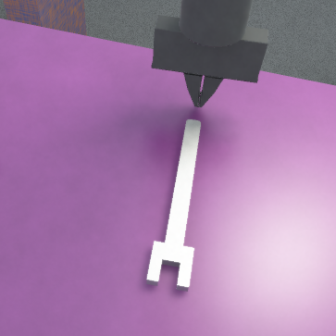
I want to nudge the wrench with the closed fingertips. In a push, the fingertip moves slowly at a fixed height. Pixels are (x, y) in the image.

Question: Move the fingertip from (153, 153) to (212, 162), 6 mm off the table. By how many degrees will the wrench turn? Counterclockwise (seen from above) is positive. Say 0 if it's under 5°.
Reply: -21

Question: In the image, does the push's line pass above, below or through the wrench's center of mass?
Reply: Above it

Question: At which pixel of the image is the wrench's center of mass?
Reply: (180, 201)

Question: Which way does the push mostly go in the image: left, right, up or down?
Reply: right
